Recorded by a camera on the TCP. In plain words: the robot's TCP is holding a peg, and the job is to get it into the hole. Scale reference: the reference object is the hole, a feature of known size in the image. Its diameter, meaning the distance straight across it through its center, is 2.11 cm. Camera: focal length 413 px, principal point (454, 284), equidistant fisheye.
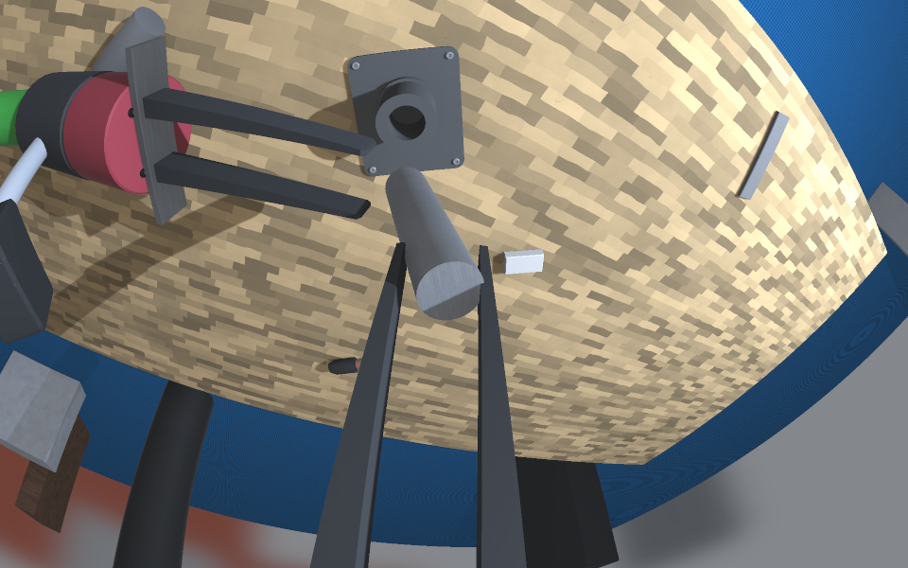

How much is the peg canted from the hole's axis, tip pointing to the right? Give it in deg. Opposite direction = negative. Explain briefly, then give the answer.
Tip at (406, 187)
50 mm back along its center line: (424, 230)
If it were straight, that would be at (404, 249)
The difference has a component of 19.4 px to the right
At about 2.59 px/mm, that's 19.4 / 2.59 = 7.5 mm
Its back end leans asin(7.5 / 50) = 9° that way, so its tip points to the left
Final answer: -9

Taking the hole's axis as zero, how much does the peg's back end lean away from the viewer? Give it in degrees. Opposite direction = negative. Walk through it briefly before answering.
Tip at (406, 187)
50 mm back along its center line: (424, 230)
If it were straight, that would be at (404, 249)
The difference has a component of 17.5 px toward the viewer
At about 2.11 px/mm, that's 17.5 / 2.11 = 8.3 mm
Its back end leans asin(8.3 / 50) = 10° that way, so its tip points away from the viewer
Final answer: -10

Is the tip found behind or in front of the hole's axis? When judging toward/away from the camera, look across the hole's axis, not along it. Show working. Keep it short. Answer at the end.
Tip at (406, 187), hole at (406, 123)
Gap along the axis ≈ 42.2 mm
Pushed straight in, it lands at (407, 152)
Its miss has a component of 29.4 px away from the viewer
Scale that way ≈ 1.62 px/mm
Offset = 29.4 / 1.62 = 18.1 mm
Final answer: behind
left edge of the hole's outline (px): (387, 122)
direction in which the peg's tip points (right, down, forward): [-0.24, -0.53, 0.81]
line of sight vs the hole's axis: 20°
